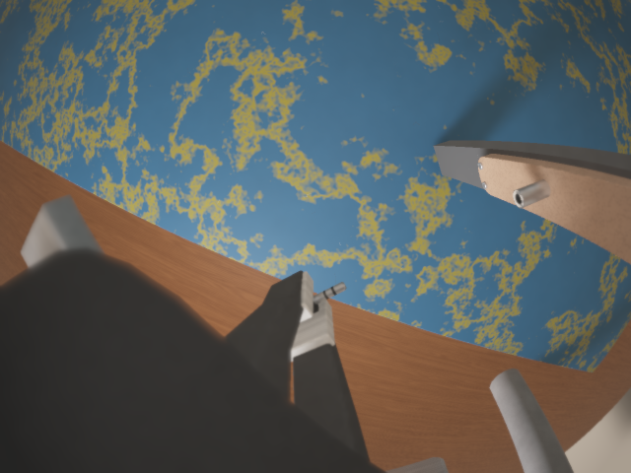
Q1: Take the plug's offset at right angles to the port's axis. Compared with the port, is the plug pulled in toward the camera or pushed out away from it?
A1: Pushed out

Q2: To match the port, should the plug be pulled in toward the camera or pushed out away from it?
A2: Pulled in

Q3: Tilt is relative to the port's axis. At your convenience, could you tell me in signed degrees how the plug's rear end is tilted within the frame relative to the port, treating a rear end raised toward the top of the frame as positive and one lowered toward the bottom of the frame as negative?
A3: -10°

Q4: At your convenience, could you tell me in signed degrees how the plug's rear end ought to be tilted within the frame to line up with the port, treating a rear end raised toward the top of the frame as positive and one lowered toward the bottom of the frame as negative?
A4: +10°

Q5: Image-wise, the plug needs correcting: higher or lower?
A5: Higher

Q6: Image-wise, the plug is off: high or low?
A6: Low

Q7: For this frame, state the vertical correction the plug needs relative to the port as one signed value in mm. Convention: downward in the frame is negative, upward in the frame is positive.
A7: +8.1 mm
